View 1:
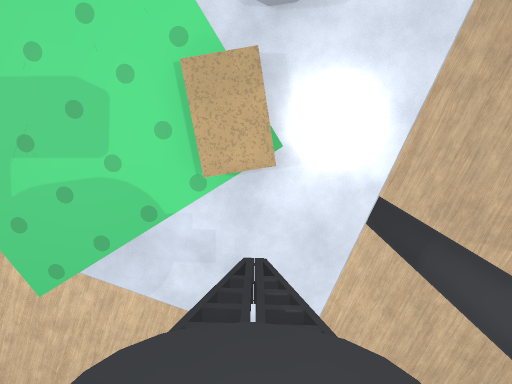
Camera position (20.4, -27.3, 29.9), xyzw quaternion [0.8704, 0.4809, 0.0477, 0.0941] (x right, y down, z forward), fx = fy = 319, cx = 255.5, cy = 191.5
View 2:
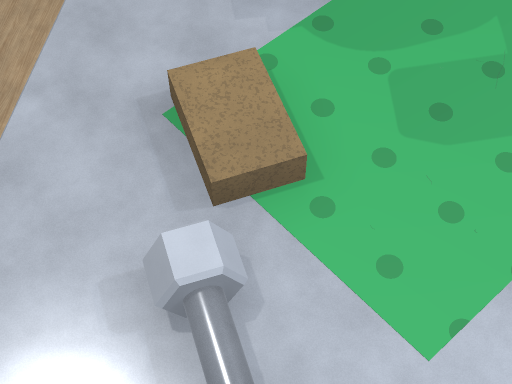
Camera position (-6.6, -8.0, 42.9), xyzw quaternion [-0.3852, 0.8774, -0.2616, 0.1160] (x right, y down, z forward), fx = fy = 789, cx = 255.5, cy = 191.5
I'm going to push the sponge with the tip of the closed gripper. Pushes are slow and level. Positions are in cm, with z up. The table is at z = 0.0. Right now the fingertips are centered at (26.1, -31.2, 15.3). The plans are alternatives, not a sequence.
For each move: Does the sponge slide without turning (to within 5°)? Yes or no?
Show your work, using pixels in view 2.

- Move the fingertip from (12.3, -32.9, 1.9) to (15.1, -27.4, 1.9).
Center of mass: (235, 123)
Path: (343, 140) to (251, 161)
Looking along the push, its line passes 3.7 cm left of the center of mass.
Pushing on the left turns it clockwise.
Answer: No

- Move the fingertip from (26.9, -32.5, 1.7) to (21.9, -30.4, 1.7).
Center of mass: (235, 123)
Path: (194, 27) to (217, 80)
The line of the push goes through the center of mass.
That leaves almost no lever to turn it.
Answer: Yes

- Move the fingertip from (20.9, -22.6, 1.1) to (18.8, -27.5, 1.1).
Center of mass: (235, 123)
Path: (138, 156) to (215, 134)
Looking along the push, its line passes 0.2 cm right of the center of mass.
That leaves almost no lever to turn it.
Answer: Yes
